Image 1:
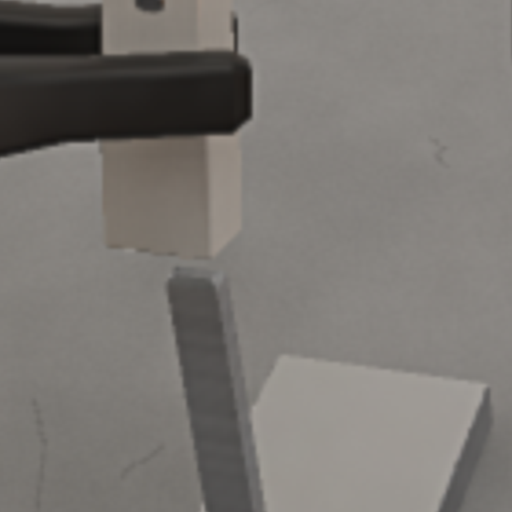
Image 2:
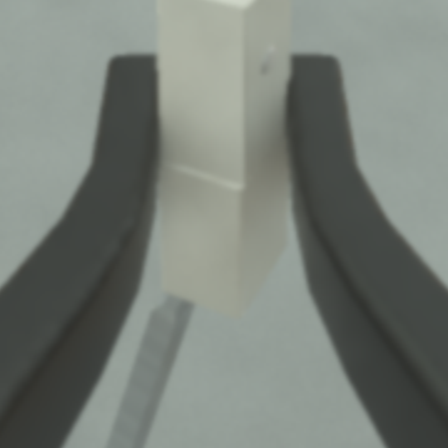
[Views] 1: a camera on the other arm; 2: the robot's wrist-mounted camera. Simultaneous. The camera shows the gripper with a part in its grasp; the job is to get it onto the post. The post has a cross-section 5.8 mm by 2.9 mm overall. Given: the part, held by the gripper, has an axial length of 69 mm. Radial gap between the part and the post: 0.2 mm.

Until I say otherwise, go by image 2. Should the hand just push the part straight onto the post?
No. Tilt the part's upper end 16° to the right and 4° toward the viewer, pivoting on its lower end. Move the part 3.8 mm to the left and 0.6 mm away from the viewer. Then slide it straight on.

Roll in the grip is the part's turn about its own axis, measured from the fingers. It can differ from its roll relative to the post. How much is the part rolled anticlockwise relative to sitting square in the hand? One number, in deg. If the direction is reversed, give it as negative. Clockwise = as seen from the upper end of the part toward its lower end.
-27

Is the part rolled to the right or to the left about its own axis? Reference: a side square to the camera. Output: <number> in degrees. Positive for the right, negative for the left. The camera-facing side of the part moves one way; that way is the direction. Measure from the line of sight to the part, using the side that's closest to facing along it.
-26
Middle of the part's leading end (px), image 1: [173, 238]
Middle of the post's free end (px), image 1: [195, 272]
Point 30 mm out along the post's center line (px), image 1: [153, 27]
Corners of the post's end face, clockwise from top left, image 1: [178, 265], [217, 270], [212, 279], [173, 274]
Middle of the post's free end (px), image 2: [178, 294]
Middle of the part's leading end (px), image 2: [226, 267]
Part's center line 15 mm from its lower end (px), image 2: [226, 145]
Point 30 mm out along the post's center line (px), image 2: [249, 86]
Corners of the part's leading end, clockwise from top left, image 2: [213, 217], [289, 244], [240, 323], [159, 291]
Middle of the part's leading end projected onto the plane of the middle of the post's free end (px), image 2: [209, 312]
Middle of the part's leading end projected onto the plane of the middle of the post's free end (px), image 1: [183, 296]

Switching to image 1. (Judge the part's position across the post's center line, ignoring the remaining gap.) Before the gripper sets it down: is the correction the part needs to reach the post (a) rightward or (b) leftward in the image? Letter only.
a
